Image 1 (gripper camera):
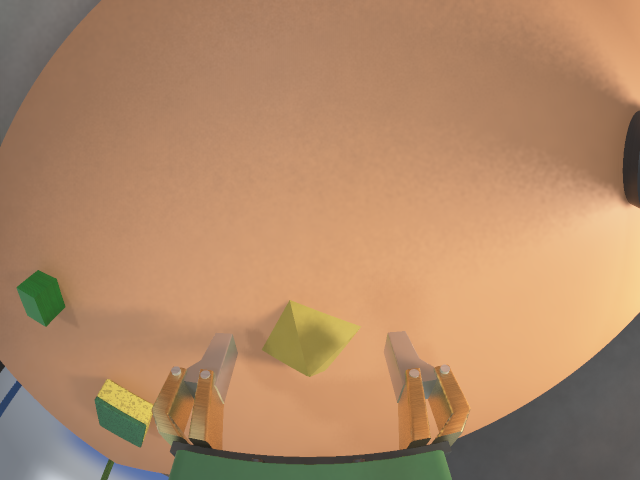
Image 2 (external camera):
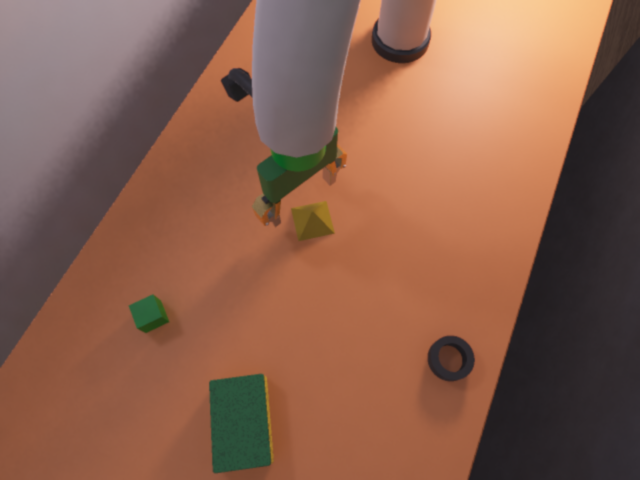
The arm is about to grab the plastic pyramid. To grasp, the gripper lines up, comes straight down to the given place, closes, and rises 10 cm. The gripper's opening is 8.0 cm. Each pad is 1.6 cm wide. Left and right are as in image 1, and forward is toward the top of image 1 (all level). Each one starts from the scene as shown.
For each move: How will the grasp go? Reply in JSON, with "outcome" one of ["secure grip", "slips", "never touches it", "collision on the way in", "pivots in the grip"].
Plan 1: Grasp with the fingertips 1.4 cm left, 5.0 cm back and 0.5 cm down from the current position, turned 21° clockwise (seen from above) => {"outcome": "never touches it"}
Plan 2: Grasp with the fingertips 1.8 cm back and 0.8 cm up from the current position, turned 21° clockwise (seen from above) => {"outcome": "never touches it"}
